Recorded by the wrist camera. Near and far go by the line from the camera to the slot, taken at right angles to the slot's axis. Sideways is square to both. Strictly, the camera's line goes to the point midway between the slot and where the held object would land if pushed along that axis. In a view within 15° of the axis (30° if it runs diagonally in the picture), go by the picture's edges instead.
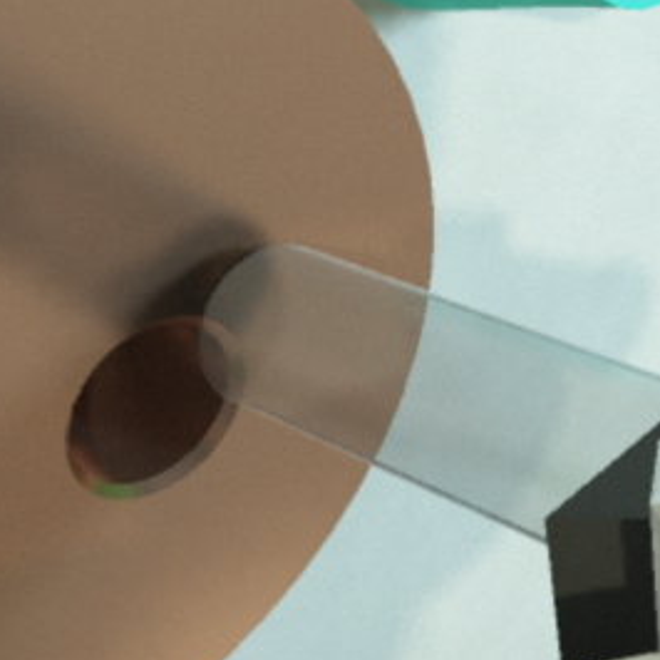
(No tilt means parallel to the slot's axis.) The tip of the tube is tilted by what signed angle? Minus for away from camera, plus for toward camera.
-5°
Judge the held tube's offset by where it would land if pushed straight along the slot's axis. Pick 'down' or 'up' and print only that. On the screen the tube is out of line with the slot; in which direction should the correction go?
down
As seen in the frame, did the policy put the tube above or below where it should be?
Above
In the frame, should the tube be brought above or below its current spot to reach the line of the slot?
Below
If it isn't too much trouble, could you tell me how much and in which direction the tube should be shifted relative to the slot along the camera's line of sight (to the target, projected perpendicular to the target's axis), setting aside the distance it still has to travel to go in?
1.1 mm toward the camera
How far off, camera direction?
1.1 mm too far from the camera.
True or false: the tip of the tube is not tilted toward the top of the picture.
True
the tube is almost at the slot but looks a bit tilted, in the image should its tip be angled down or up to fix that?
its tip should be angled up.
